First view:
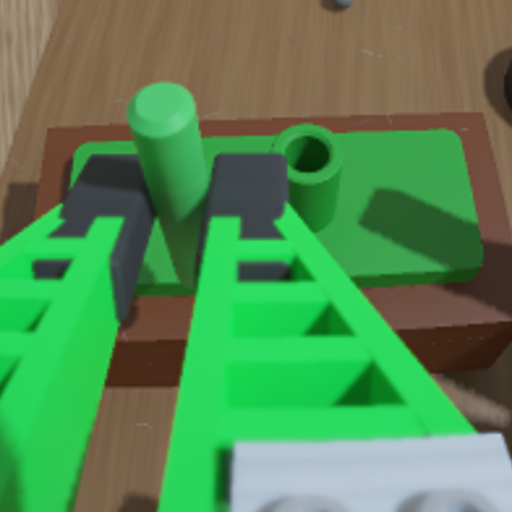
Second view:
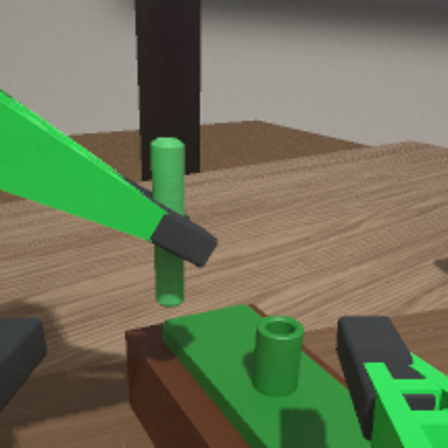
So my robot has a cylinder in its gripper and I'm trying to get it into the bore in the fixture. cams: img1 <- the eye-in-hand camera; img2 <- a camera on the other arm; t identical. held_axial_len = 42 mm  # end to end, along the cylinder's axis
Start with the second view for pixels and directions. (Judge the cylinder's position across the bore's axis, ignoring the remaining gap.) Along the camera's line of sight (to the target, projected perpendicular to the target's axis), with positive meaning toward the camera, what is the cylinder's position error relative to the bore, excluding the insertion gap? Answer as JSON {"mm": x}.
{"mm": -4.7}
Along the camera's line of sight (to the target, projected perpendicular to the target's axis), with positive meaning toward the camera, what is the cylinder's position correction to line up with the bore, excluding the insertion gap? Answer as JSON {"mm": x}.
{"mm": 4.7}
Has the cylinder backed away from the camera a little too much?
Yes
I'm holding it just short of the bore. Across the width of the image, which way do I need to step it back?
To the right.
